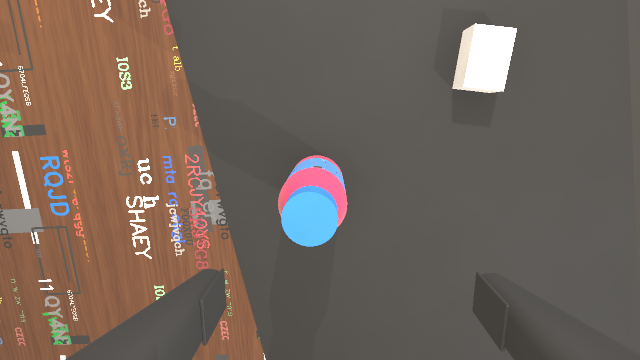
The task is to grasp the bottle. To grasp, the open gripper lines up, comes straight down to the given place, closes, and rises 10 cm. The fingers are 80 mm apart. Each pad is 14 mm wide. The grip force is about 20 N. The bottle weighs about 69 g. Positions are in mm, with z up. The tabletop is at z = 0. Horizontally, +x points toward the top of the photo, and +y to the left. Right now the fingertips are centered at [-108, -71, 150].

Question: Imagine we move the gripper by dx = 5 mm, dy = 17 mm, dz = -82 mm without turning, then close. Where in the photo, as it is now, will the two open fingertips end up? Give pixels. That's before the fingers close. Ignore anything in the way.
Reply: [239, 203] and [382, 204]

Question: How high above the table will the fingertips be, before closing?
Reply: 68 mm

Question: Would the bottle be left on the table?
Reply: No.

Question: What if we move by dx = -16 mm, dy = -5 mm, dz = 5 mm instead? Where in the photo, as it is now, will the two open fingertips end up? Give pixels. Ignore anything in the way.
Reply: [239, 342] and [491, 347]

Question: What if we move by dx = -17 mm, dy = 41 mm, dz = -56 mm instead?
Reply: [180, 261] and [340, 263]

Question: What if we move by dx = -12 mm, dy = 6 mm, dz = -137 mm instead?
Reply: [275, 207] and [385, 208]
